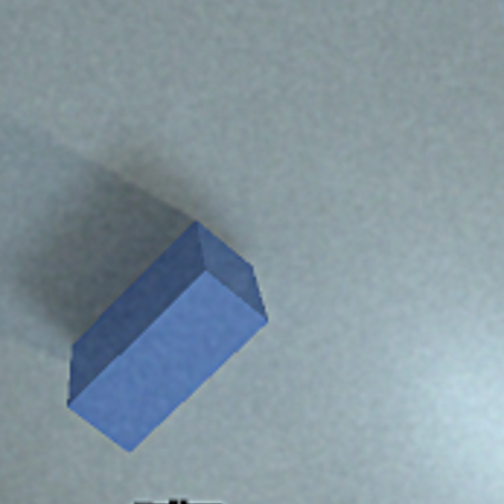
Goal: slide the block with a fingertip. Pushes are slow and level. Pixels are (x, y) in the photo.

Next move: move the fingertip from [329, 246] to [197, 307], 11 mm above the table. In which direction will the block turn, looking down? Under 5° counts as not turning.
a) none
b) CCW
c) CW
a
